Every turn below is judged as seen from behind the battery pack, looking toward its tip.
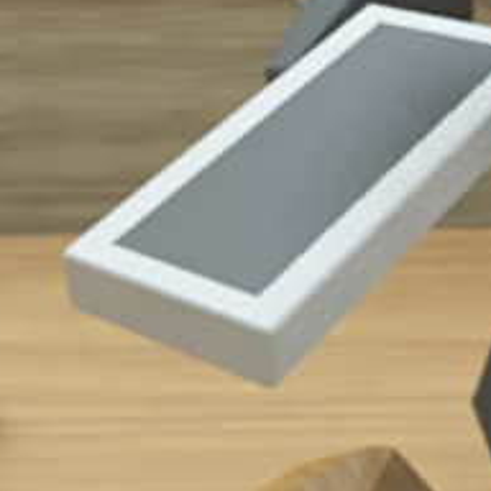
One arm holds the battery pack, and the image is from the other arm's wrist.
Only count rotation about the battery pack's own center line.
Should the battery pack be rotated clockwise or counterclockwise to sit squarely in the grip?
Clockwise
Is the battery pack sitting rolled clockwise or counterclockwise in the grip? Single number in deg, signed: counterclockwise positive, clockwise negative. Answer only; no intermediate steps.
11.1
